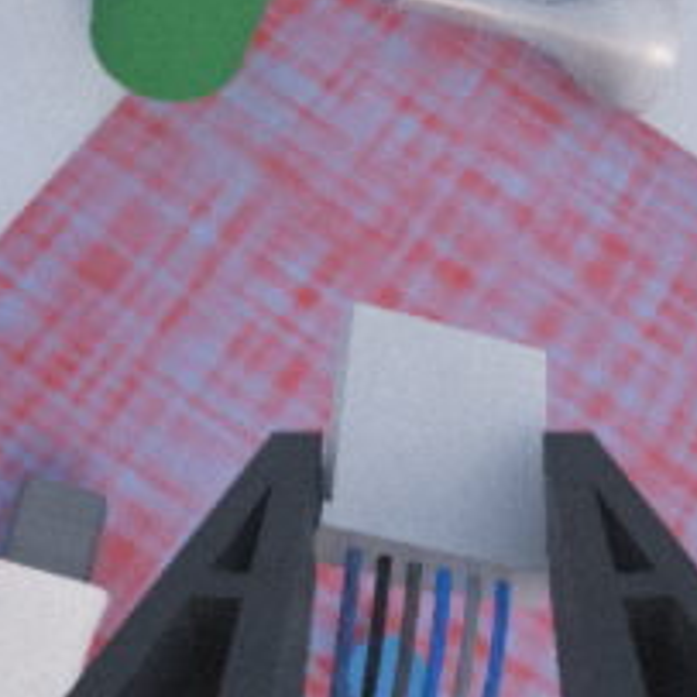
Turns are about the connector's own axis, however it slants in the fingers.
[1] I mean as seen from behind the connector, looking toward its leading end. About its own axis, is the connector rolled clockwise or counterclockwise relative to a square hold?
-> Clockwise

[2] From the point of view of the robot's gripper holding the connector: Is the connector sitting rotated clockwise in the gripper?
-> Yes

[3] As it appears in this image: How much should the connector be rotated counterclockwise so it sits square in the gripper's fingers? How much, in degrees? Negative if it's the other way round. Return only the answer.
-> 18
